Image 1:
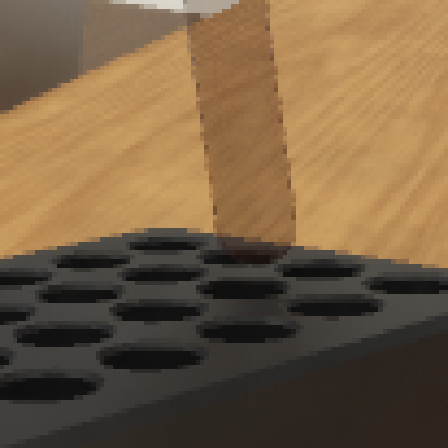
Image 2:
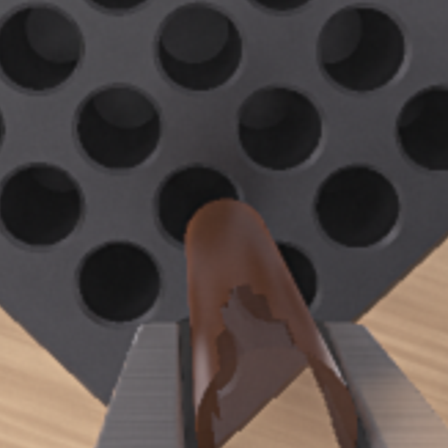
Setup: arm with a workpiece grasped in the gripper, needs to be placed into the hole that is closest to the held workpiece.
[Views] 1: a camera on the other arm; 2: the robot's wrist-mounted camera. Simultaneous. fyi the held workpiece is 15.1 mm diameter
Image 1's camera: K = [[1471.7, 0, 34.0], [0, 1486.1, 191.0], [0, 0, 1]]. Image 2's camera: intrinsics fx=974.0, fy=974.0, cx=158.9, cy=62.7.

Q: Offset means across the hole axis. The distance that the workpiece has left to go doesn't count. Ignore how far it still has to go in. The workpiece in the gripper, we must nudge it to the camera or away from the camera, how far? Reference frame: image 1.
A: To the camera, 5 mm.
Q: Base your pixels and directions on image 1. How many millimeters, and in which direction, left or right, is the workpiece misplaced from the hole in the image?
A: 4 mm, right
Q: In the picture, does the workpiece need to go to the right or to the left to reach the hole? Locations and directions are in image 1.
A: It needs to go to the left.
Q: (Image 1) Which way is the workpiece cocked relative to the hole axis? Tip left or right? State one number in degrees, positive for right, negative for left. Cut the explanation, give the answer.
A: 6.2
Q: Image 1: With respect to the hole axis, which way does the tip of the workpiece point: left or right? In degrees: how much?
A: Right, 6.2°
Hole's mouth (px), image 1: (243, 288)
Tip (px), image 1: (261, 264)
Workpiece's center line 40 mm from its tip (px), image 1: (231, 52)
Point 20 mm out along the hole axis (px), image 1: (239, 181)
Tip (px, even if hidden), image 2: (225, 233)
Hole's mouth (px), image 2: (199, 208)
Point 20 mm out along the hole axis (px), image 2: (203, 241)
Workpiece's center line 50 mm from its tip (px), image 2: (244, 304)
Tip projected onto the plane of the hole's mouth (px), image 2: (223, 227)
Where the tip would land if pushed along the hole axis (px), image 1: (262, 282)
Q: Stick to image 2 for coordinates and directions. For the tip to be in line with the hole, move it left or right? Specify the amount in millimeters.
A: Left, 4 mm
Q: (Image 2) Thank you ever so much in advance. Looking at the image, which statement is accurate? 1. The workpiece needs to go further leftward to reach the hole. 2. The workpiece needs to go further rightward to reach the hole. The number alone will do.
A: 1
